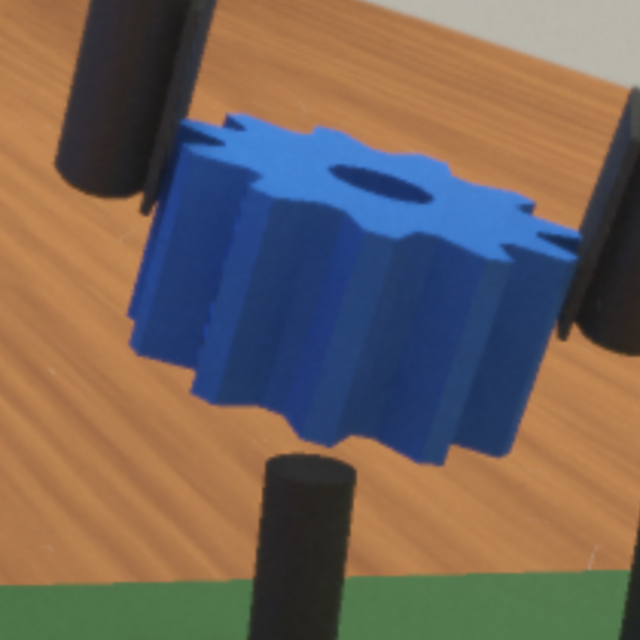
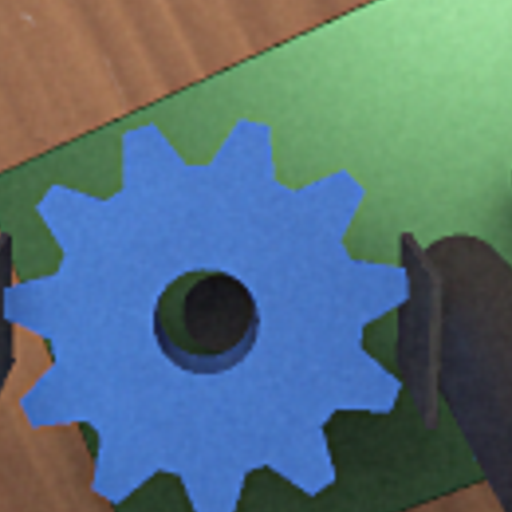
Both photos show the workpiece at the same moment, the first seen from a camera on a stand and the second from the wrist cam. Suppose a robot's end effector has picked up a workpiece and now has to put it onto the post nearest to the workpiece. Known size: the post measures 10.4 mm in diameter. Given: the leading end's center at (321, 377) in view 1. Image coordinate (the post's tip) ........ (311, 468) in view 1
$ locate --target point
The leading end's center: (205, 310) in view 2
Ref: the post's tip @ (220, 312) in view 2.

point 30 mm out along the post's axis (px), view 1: (340, 206)
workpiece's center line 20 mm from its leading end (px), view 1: (374, 207)
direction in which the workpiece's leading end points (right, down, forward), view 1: [-0.26, 0.89, 0.37]
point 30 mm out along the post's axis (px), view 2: (175, 324)
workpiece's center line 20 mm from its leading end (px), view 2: (205, 320)
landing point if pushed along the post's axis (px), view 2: (219, 306)
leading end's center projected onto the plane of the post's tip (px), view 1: (311, 466)
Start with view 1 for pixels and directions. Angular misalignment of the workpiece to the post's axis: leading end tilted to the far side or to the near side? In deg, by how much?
far side, 1°
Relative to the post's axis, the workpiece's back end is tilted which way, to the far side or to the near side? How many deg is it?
near side, 1°
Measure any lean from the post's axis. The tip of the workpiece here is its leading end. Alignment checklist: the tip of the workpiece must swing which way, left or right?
right
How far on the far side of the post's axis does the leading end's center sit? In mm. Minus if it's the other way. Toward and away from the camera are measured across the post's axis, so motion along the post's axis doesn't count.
0.8
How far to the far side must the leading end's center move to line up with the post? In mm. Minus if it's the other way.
-0.8
